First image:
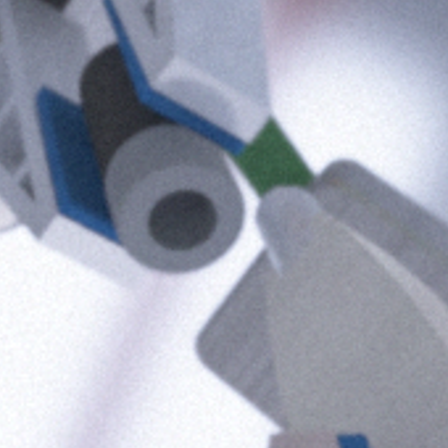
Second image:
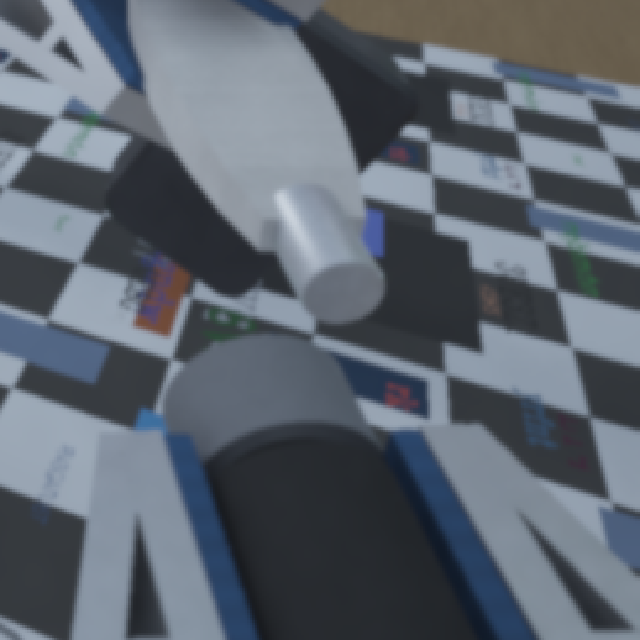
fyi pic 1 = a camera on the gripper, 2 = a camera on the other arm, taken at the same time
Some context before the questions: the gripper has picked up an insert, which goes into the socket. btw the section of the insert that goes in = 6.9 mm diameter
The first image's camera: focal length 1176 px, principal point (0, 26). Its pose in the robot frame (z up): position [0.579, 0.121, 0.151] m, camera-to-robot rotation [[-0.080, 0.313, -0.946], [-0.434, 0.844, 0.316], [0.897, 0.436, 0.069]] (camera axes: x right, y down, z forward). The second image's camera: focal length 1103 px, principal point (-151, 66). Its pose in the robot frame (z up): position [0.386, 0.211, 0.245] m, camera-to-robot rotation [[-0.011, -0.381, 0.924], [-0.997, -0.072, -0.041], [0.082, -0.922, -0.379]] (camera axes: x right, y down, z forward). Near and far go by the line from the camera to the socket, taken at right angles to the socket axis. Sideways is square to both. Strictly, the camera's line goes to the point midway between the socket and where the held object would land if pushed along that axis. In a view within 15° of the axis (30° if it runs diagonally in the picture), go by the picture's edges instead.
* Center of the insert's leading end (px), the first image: (284, 214)
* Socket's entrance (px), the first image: (182, 220)
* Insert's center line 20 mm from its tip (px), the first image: (343, 319)
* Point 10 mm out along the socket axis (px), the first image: (202, 271)
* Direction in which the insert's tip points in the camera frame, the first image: [-0.04, -0.33, 0.94]
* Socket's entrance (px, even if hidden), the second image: (250, 395)
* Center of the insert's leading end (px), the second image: (343, 293)
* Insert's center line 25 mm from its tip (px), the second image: (257, 133)
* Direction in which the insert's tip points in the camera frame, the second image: [-0.04, 0.48, -0.88]
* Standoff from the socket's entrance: 5.1 mm
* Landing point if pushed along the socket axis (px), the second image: (367, 338)
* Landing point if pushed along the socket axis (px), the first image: (271, 189)
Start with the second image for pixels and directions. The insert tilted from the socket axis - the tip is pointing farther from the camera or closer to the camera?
Closer
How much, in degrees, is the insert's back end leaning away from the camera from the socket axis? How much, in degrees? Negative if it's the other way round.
3
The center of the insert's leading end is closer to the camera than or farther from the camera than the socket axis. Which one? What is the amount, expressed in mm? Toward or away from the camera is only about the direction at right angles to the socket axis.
1.9 mm closer
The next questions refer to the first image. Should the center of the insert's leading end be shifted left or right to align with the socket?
Left
